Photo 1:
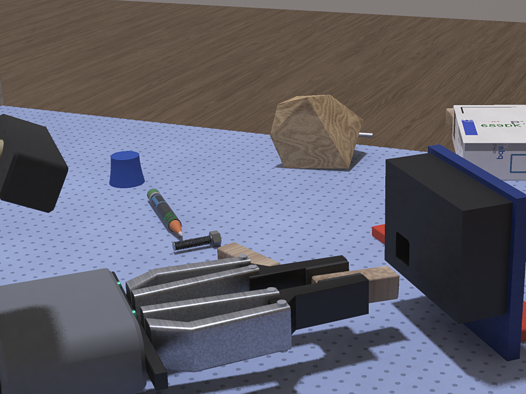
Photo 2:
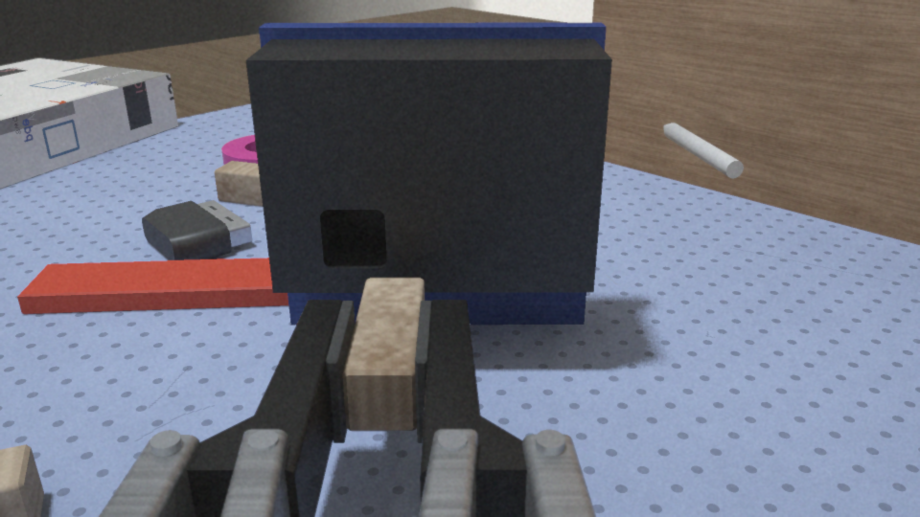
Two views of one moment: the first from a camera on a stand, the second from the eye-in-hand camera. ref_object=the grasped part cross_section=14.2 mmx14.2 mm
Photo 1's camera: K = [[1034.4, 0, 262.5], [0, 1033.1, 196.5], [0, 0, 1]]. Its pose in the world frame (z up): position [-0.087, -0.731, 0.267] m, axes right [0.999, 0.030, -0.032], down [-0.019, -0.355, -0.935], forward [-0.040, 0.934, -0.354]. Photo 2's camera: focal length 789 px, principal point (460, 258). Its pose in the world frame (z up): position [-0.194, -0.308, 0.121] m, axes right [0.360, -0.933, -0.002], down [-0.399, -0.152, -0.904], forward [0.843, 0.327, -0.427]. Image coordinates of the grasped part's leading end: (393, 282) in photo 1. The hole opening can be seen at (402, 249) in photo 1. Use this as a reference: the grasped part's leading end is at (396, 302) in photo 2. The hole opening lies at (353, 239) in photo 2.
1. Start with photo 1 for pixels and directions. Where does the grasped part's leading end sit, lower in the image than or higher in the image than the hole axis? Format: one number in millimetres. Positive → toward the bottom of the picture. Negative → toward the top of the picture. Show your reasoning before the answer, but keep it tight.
Tip at (393, 282), hole at (402, 249)
Gap along the axis ≈ 10.5 mm
Pushed straight in, it lands at (411, 278)
Its miss has a component of 30.1 px toward the bottom of the picture
Scale that way ≈ 1.87 px/mm
Offset = 30.1 / 1.87 = 16.1 mm
Final answer: +16.1
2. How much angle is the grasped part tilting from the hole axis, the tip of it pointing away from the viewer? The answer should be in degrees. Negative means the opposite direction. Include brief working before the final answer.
Tip at (393, 282)
10 mm back along its center line: (376, 284)
If it were straight, that would be at (376, 285)
The difference has a component of 0.2 px toward the viewer
At about 0.73 px/mm, that's 0.2 / 0.73 = 0.3 mm
Its tail end leans asin(0.3 / 10) = 2° that way, so its tip points away from the viewer
Final answer: +2
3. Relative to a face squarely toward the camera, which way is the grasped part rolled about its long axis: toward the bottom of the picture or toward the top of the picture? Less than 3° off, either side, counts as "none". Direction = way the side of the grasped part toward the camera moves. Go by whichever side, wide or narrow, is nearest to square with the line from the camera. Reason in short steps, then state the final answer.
Across its tip, its midline runs from (392, 292) to (394, 271)
Square to the camera, that would run from (395, 293) to (391, 270)
So it's rolled about 27° toward the bottom of the picture
Final answer: down
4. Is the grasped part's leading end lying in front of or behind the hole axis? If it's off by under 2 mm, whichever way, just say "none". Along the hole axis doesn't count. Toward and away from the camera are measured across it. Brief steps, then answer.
Photo 1: tip at (393, 282), hole at (402, 249)
Photo 2: tip at (396, 302), hole at (353, 239)
Let g be the gap along the axis, d the offset away from photo 1's camera, and s the offset downward in photo 1
s ≈ 16.1 mm
In photo 1 it looks 7.8 mm out along the axis: 0.91 g + 0.41 d - 0.01 s = 7.8
In photo 2 it looks 14.4 mm across the axis (right is positive): -0.7 d + 0.72 s = 14.4
Solving: g = 10.6 mm, d = -4.0 mm
Final answer: in front
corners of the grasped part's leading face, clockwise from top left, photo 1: (388, 266), (399, 275), (398, 297), (387, 288)
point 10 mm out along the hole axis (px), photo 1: (385, 252)
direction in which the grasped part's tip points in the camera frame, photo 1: [0.94, -0.11, 0.32]
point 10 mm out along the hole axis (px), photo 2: (348, 256)
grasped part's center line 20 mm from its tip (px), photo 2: (389, 342)
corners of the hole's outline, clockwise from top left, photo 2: (319, 209), (384, 209), (387, 268), (324, 268)
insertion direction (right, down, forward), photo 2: [0.00, -0.43, 0.90]
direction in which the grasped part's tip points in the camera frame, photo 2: [-0.01, -0.39, 0.92]
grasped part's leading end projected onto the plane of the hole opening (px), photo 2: (399, 283)
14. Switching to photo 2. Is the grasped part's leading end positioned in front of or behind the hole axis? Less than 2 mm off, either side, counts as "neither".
behind
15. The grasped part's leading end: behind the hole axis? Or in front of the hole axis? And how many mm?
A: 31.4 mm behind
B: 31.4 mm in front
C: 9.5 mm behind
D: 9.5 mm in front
C
